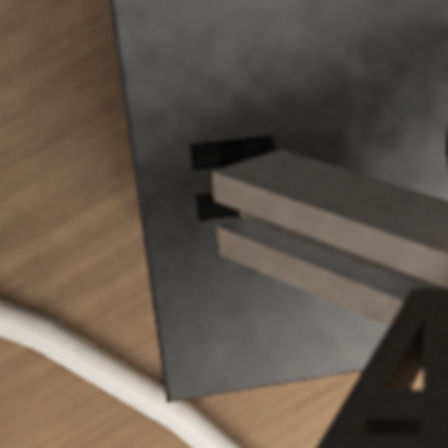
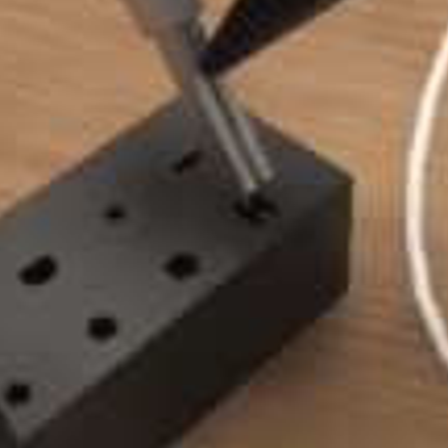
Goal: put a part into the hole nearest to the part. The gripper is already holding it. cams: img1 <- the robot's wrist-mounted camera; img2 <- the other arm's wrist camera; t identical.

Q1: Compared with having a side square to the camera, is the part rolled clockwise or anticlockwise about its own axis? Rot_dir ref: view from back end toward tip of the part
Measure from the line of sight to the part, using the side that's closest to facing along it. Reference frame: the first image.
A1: anticlockwise
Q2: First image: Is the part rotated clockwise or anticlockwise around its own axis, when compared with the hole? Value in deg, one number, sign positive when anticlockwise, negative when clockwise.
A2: -1
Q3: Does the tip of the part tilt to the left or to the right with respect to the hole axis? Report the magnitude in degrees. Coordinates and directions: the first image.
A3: left, 34°
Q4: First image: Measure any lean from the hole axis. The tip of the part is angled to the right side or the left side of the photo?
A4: It is angled to the left side.
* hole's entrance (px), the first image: (236,178)
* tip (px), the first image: (251,201)
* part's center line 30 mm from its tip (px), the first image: (410,259)
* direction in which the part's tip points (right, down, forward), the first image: [-0.75, -0.19, 0.63]
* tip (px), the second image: (250,184)
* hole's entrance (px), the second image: (255,209)
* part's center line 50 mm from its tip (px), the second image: (185,48)
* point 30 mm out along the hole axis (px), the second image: (252,143)
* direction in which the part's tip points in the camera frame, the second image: [0.40, 0.86, 0.31]
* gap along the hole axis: 11 mm
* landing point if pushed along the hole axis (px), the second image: (252,207)
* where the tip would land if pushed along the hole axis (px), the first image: (246,176)
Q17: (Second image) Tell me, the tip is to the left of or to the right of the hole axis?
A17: left
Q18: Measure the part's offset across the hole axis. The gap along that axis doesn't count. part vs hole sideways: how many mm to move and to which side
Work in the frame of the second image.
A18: 1 mm, right
